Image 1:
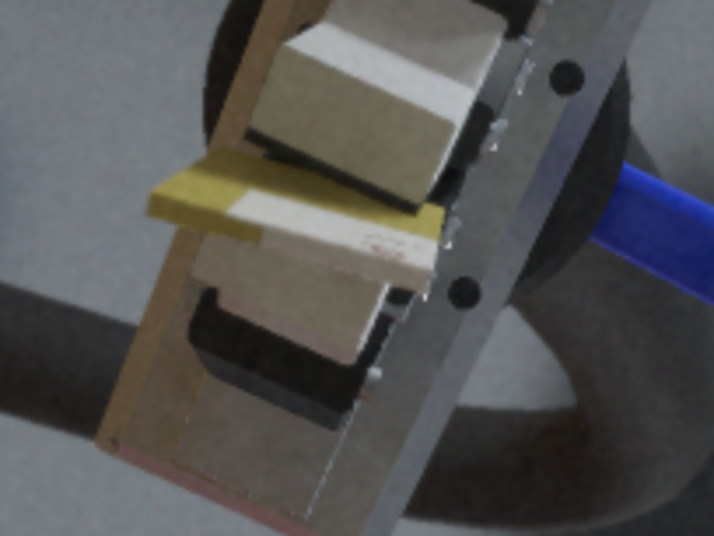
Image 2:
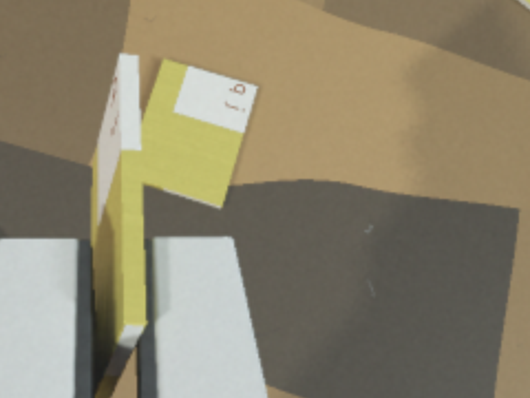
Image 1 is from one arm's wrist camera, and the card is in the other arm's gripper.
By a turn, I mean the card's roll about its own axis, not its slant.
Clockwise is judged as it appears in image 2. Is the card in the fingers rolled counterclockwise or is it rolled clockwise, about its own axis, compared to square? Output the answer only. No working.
clockwise
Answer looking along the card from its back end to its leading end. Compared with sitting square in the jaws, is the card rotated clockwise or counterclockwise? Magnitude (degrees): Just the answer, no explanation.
clockwise, 8.8 degrees
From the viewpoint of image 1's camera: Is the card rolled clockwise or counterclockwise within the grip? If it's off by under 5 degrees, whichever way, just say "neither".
counterclockwise
